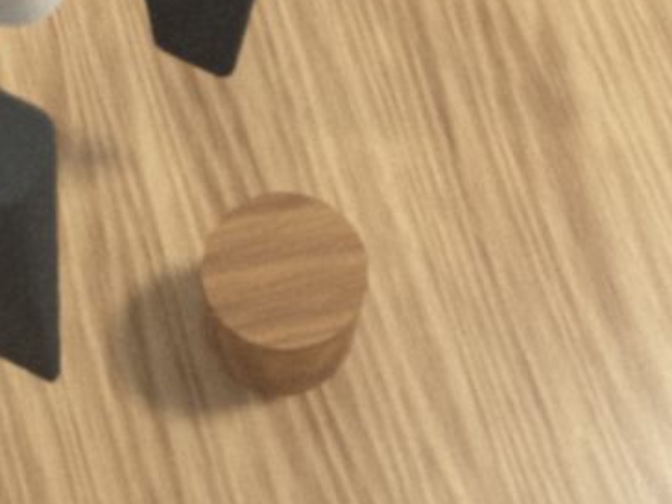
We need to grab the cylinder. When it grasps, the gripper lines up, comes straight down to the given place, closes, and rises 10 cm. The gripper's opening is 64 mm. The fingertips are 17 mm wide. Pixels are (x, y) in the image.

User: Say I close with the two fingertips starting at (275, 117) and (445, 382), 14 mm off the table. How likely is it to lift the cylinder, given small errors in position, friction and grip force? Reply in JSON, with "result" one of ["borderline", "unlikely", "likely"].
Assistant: {"result": "borderline"}
